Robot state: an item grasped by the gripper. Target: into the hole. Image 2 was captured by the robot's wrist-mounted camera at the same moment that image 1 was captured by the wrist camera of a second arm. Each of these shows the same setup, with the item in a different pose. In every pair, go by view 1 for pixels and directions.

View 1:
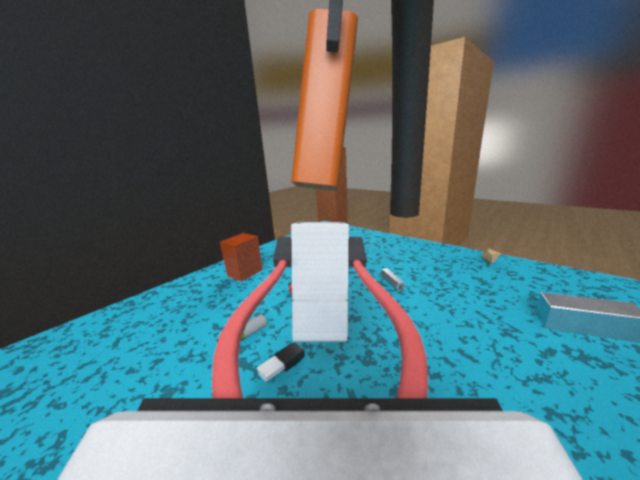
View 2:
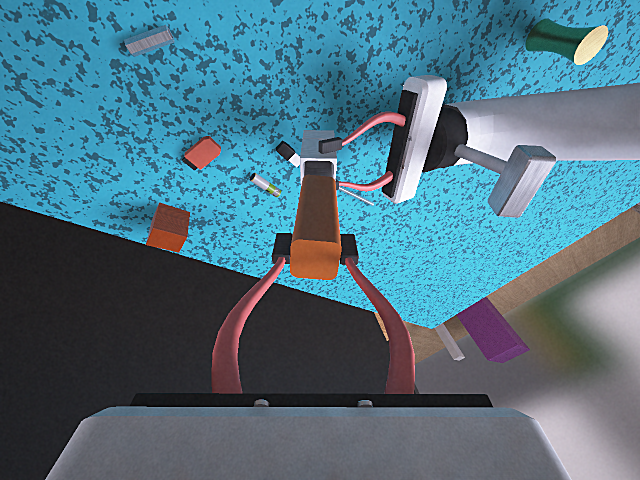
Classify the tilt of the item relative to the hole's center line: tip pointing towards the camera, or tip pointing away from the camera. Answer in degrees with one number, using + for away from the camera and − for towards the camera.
-0.8

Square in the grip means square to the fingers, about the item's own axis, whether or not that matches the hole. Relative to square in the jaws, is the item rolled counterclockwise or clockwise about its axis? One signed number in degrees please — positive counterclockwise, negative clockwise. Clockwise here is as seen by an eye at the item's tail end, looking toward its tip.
-4.3
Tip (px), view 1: x=315, y=186
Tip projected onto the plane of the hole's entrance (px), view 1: x=315, y=223
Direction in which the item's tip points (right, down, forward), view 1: [-0.12, 0.99, 0.08]

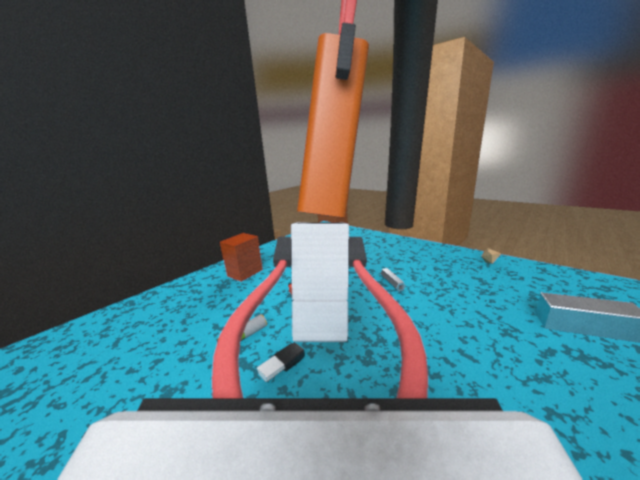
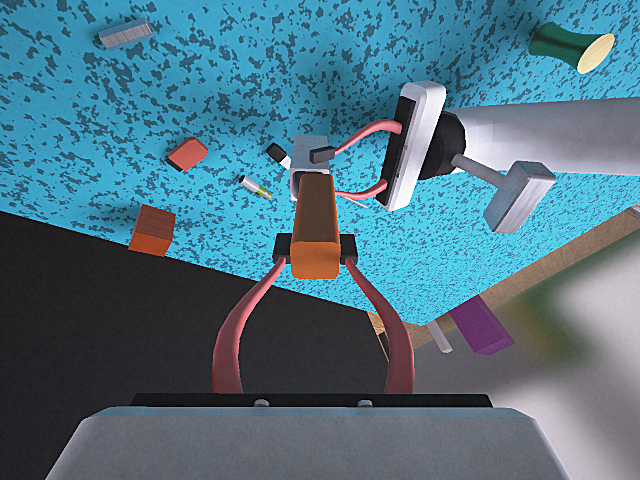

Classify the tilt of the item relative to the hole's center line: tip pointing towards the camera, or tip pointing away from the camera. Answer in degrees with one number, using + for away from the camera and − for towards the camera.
-0.6

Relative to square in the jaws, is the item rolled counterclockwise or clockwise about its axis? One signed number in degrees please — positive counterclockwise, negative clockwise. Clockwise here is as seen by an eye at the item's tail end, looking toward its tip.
0.0
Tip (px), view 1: x=320, y=214
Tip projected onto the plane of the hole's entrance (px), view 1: x=320, y=223
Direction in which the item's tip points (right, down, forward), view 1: [-0.13, 0.99, 0.08]

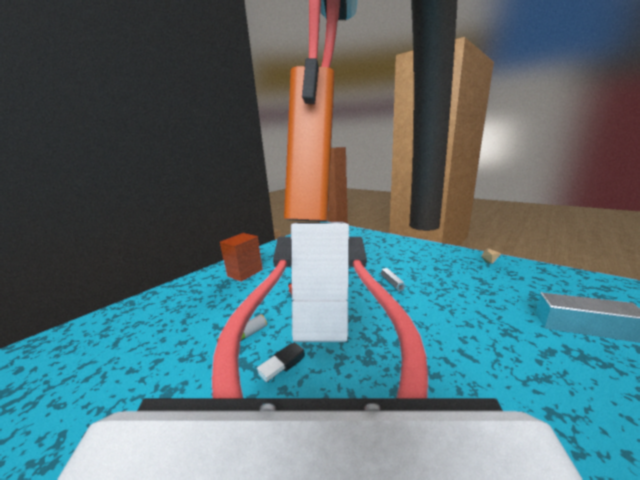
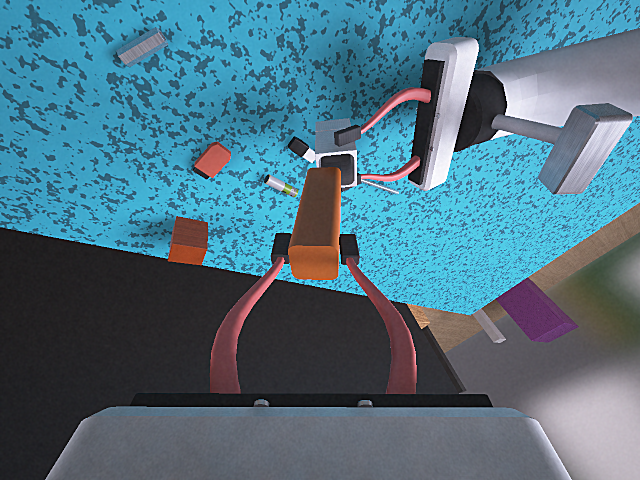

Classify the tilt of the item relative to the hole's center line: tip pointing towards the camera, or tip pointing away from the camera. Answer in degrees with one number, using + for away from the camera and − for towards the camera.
-4.2

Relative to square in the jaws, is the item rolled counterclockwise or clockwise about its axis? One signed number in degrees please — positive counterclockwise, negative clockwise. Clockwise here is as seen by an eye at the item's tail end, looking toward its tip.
4.6
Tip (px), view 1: x=306, y=220
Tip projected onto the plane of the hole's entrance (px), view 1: x=306, y=222
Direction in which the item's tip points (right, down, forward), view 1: [-0.05, 1.00, 0.02]

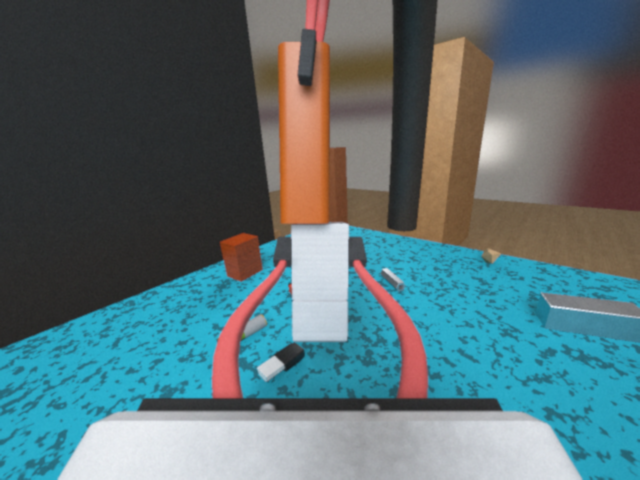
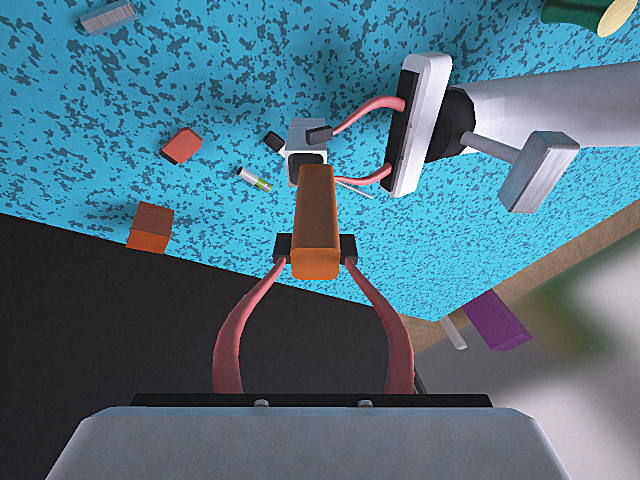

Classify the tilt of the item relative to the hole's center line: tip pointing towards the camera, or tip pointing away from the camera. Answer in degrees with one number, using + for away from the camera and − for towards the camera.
0.0

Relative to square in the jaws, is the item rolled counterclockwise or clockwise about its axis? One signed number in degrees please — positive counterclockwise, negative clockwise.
0.0
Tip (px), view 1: x=306, y=222
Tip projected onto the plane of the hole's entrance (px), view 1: x=306, y=223
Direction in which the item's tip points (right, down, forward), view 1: [0.00, 1.00, 0.10]
